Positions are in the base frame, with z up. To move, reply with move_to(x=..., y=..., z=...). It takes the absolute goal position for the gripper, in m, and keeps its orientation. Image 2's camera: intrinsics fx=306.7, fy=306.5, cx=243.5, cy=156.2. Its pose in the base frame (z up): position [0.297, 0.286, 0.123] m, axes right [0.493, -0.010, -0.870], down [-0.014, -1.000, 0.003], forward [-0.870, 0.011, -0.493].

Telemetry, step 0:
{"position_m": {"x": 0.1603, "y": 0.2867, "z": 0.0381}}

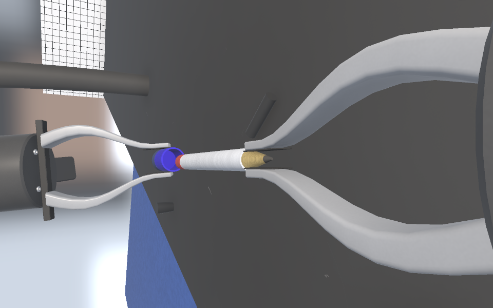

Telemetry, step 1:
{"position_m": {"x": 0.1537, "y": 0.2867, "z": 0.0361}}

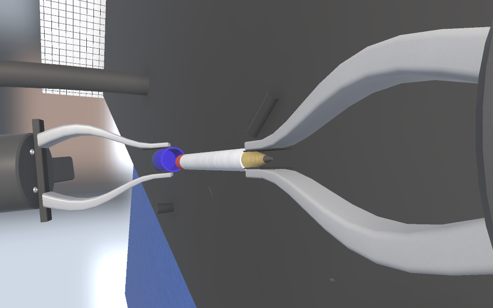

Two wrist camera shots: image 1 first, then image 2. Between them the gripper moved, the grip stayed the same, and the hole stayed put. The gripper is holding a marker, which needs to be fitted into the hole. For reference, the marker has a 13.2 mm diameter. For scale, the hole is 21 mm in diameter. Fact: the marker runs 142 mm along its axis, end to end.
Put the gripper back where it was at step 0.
move_to(x=0.1603, y=0.2867, z=0.0381)
